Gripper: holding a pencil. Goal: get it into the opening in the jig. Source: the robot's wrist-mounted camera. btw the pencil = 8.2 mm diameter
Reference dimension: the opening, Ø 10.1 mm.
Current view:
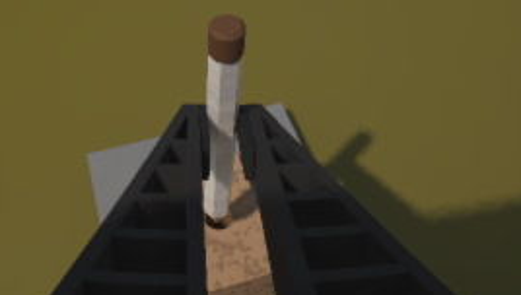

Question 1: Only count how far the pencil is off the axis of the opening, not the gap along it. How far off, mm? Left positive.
1.4 mm

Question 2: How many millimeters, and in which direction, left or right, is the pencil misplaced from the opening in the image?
1.4 mm, left

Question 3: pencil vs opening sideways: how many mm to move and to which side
1.4 mm, right

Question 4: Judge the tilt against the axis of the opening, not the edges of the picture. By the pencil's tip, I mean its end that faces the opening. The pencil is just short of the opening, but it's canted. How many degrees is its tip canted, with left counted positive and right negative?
+6°

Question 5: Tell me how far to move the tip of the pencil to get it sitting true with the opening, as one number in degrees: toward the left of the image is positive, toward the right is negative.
-6°

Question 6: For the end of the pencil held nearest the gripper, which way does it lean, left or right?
right

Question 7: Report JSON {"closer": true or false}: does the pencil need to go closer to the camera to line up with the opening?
{"closer": false}

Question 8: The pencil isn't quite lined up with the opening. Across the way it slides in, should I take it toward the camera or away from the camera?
away

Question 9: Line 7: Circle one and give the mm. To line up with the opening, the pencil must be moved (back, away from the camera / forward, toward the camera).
Back, away from the camera, 5.6 mm
